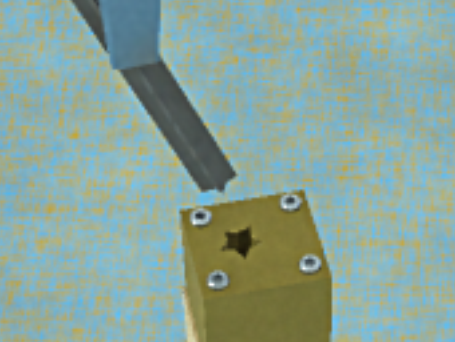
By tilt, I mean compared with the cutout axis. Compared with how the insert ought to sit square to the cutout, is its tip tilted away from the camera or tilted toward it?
Away from the camera
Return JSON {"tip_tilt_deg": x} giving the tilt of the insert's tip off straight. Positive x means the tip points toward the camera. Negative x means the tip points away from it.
{"tip_tilt_deg": -2}
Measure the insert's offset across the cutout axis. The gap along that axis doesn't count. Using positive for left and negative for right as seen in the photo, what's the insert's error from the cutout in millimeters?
+5.4 mm
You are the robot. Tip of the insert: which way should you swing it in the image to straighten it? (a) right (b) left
b
